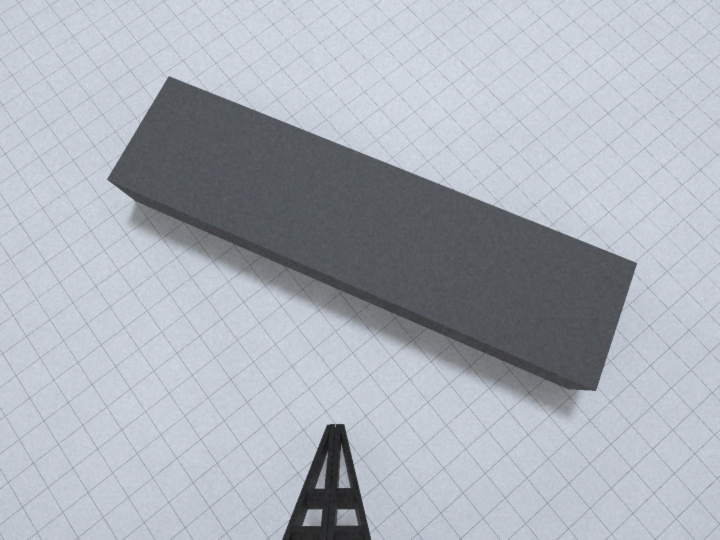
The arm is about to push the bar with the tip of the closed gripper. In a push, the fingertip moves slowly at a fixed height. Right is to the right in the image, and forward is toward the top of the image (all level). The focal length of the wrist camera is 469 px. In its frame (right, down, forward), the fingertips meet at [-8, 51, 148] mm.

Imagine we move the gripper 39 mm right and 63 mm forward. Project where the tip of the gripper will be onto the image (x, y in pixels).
[452, 239]

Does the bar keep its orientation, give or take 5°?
No

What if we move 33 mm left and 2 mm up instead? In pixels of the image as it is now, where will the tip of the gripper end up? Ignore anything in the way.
[230, 431]

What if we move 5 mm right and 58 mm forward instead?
[353, 253]
